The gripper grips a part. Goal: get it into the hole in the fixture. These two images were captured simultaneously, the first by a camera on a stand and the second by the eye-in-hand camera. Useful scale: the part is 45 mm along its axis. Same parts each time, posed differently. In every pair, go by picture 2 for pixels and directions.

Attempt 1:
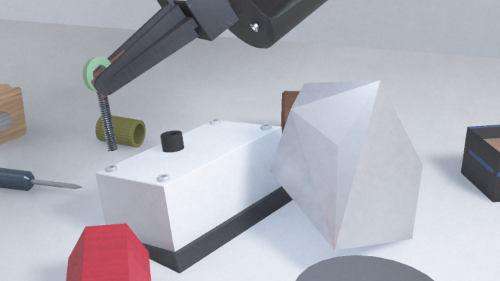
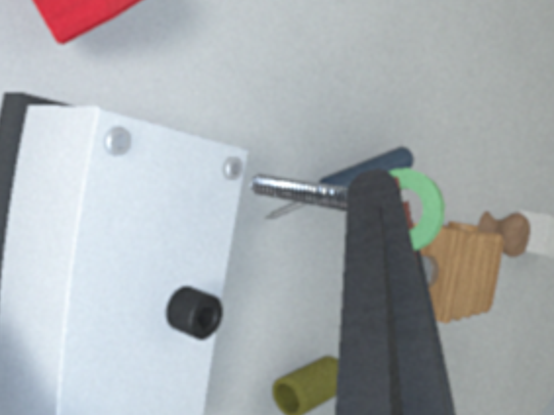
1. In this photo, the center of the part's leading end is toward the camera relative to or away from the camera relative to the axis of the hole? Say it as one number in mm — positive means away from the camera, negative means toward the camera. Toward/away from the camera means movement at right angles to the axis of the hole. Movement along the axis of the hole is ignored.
2.9
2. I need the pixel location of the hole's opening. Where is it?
(207, 318)
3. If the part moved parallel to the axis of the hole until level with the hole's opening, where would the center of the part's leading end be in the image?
(253, 183)

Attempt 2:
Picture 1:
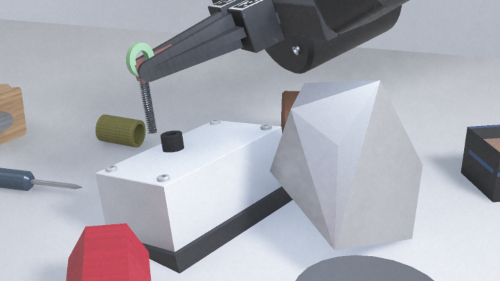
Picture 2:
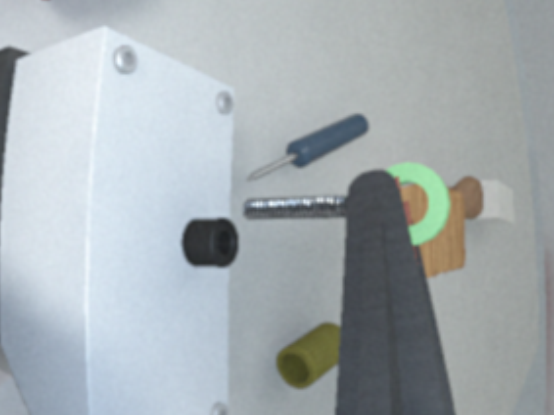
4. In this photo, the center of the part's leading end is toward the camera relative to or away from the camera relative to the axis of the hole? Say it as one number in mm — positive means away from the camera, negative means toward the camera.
5.3
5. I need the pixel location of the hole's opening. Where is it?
(226, 242)
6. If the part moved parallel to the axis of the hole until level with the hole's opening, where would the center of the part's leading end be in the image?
(239, 209)
